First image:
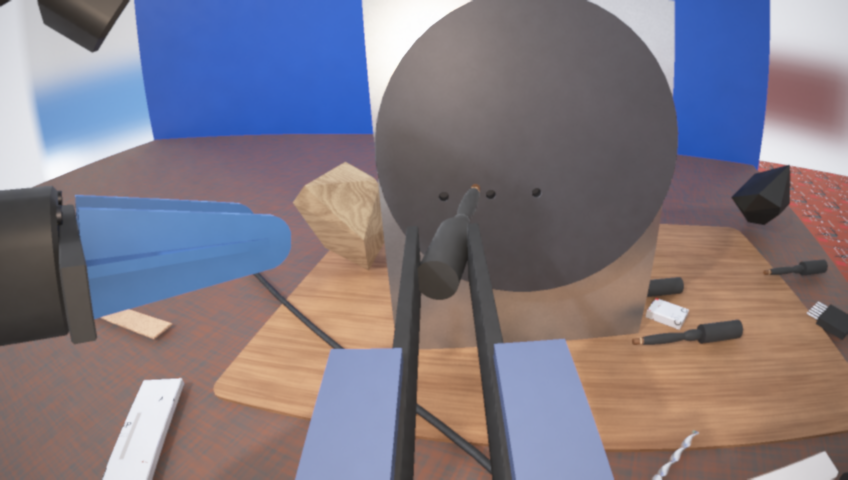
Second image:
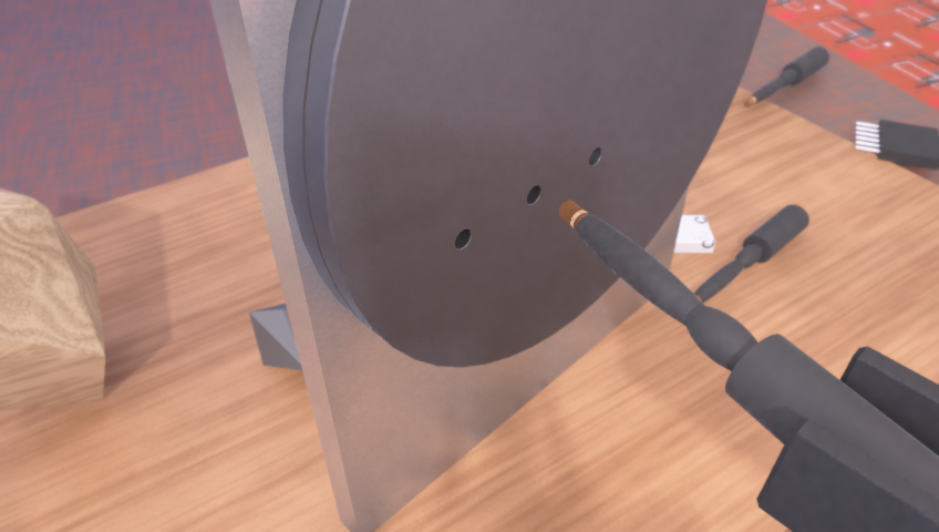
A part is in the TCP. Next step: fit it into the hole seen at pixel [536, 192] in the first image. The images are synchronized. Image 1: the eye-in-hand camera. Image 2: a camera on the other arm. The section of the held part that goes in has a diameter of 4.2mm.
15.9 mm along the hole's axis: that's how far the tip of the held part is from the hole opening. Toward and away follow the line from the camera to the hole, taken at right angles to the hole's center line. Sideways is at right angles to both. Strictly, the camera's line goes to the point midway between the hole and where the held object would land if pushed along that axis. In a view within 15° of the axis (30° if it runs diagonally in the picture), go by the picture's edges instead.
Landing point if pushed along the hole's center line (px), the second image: [509, 178]
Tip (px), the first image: [475, 188]
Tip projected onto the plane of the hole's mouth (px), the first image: [472, 177]
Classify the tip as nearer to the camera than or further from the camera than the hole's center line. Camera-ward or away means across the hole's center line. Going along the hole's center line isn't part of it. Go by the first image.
Nearer
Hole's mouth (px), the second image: [595, 156]
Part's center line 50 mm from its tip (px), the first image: [456, 234]
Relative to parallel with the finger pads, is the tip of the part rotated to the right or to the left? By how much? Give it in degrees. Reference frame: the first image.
Right, 13 degrees
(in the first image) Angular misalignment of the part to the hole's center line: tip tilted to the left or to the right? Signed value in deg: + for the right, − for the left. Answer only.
12
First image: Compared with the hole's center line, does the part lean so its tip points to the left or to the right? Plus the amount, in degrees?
Right, 12 degrees
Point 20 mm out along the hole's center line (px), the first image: [546, 207]
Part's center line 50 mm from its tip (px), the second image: [754, 364]
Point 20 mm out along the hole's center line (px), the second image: [663, 189]
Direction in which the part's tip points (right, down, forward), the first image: [0.24, -0.42, 0.87]
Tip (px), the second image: [565, 208]
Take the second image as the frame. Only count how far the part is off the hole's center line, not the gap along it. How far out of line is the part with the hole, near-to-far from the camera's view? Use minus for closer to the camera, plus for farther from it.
-30 mm
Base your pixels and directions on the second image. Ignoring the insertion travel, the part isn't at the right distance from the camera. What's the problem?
It's too close to the camera.
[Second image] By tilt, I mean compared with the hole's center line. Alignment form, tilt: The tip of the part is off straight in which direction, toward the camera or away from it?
The tip is off straight by 10° away from the camera.
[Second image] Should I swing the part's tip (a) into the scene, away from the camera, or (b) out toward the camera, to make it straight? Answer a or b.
b
